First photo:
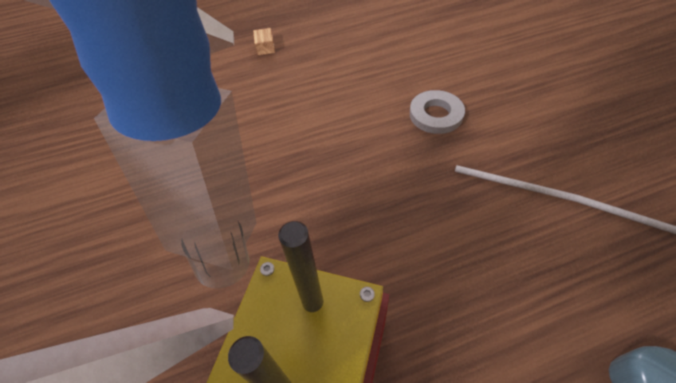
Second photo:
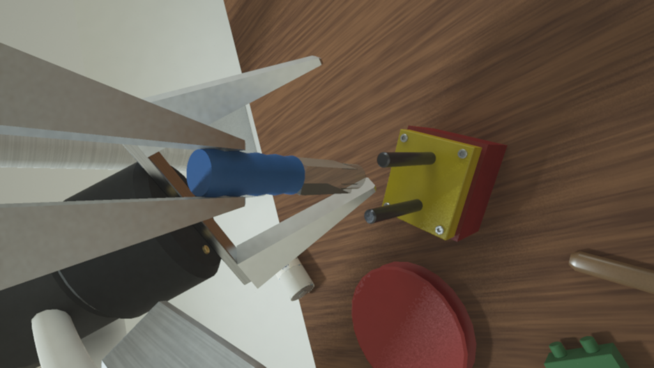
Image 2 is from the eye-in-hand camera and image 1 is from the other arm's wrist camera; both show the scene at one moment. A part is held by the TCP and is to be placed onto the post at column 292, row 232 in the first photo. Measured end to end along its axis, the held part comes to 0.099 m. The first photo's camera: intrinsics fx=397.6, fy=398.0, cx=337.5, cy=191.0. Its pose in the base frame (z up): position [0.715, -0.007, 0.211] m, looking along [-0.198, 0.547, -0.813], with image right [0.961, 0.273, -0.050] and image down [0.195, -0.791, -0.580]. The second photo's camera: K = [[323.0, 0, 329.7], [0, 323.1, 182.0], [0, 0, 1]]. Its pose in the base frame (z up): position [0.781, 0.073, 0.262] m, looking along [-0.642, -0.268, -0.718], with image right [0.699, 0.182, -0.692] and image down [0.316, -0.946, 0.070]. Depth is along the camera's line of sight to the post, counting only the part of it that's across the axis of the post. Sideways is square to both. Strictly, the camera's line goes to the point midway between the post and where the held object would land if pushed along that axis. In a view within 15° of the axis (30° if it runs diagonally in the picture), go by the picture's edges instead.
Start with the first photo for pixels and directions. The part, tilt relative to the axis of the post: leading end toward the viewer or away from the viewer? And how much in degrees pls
1 deg toward
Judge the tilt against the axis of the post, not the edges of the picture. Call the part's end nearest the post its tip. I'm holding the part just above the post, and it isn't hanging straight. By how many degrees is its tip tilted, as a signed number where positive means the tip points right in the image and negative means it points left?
-7°
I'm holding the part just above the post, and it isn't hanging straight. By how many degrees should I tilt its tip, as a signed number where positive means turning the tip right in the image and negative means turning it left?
7°
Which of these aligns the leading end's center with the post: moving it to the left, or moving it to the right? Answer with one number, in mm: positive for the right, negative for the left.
+21.0
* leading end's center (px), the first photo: (222, 263)
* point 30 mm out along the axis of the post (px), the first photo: (273, 166)
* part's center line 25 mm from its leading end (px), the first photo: (202, 207)
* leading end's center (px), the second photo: (355, 176)
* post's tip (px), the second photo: (382, 159)
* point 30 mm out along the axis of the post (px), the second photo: (346, 161)
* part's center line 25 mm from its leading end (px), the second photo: (329, 176)
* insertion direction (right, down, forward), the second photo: [0.69, -0.07, 0.72]
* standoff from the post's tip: 1.0 mm
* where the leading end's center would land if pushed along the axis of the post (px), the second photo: (356, 176)
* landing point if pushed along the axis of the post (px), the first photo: (223, 265)
